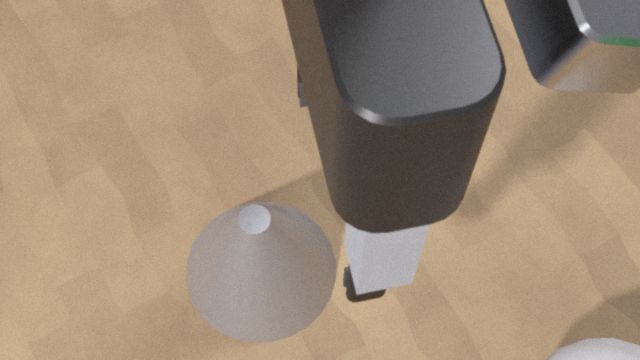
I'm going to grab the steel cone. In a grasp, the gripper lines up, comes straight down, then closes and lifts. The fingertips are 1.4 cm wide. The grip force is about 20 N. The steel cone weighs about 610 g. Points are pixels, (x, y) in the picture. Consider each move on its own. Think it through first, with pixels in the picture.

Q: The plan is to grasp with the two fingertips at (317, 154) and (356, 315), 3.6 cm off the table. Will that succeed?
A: Way in: clear.
Between the pads: nothing. They close 0.9 cm to the side of it.
Answer: No.

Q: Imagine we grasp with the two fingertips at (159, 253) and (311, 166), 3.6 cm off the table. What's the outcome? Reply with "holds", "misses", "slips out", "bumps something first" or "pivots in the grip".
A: Way in: clear.
The fingers overlap it by 1.4 cm from their tips.
They meet a corner or a slope.
That's too steep for friction to hold.
Answer: slips out
